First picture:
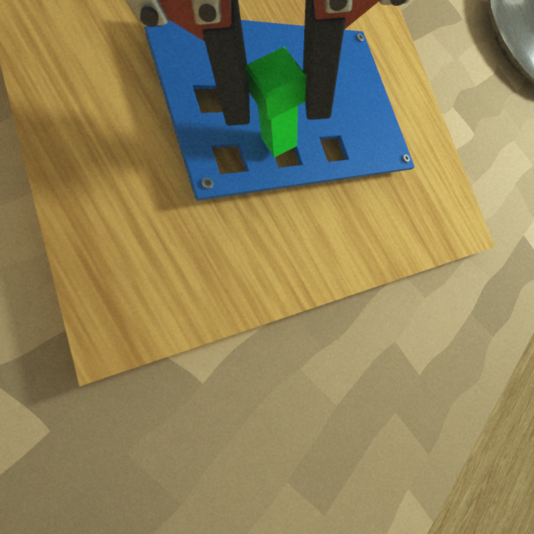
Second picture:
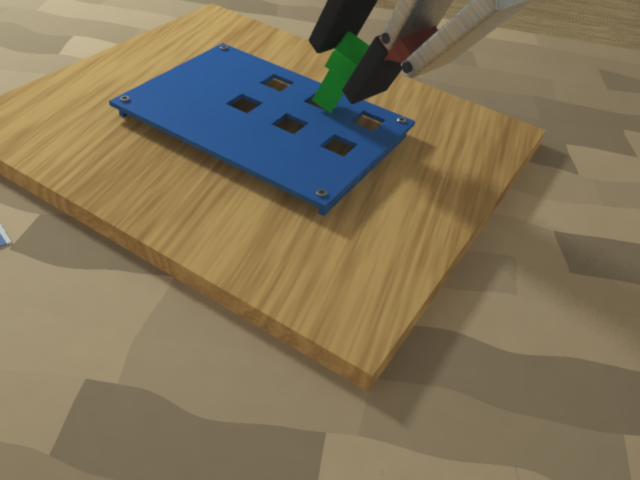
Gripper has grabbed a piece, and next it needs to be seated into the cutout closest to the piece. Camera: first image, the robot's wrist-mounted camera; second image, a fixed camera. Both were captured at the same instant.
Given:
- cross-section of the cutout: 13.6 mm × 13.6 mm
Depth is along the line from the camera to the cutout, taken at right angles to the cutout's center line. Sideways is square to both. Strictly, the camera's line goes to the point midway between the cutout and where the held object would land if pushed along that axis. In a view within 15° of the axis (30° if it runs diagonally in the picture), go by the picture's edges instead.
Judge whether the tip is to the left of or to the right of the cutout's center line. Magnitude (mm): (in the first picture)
Left, 5 mm
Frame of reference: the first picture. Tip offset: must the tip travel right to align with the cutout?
Yes
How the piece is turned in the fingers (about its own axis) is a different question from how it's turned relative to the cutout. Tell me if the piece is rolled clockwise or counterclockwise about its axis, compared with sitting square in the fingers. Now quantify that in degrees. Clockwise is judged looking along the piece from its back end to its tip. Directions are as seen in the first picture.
Counterclockwise, 26.7°
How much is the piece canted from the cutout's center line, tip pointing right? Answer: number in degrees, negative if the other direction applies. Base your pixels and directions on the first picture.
23.6
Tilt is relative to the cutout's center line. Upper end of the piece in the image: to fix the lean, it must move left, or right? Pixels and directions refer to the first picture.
right
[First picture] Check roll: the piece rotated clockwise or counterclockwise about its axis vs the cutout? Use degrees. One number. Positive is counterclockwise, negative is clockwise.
9.0
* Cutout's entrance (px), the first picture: (286, 152)
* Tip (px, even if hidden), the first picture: (279, 143)
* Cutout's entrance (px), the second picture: (321, 100)
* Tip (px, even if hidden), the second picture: (325, 100)
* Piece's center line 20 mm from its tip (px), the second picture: (339, 77)
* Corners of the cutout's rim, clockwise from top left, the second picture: (303, 101), (317, 91), (338, 100), (325, 110)
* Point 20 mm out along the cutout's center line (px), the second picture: (325, 66)
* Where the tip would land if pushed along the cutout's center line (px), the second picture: (325, 106)
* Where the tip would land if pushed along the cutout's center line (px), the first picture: (276, 147)
